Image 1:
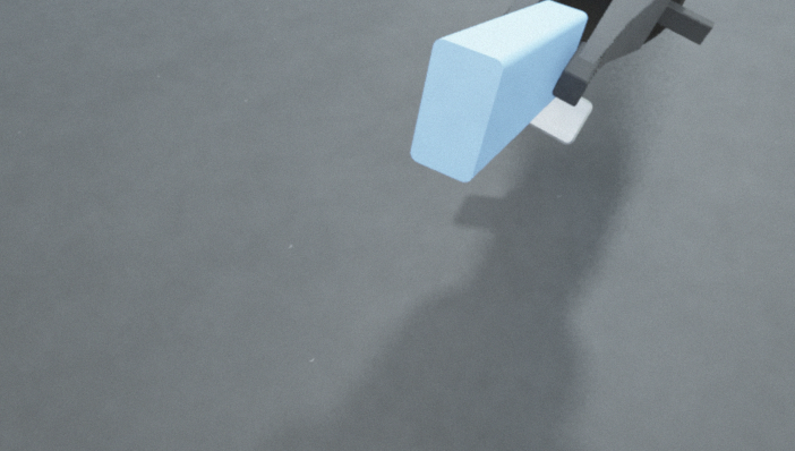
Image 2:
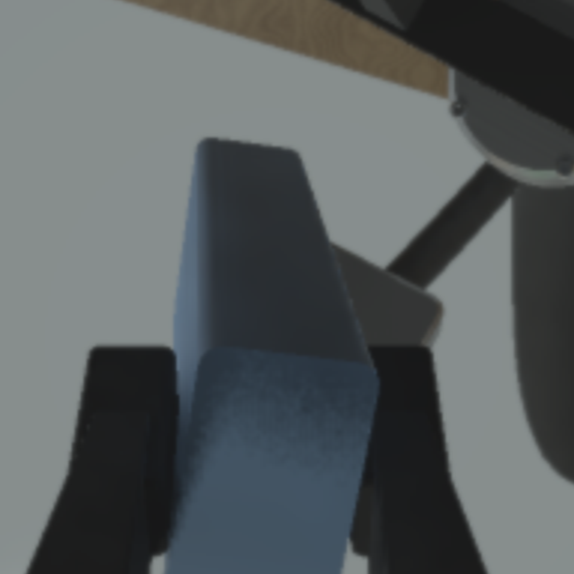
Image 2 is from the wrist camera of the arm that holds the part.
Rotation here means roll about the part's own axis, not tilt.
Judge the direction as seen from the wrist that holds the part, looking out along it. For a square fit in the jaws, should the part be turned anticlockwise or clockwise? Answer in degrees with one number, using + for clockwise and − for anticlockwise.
-8.8

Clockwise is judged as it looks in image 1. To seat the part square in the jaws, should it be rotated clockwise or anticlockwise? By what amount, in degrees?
8.8 degrees clockwise

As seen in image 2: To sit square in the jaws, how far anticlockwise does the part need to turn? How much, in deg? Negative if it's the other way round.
8.8
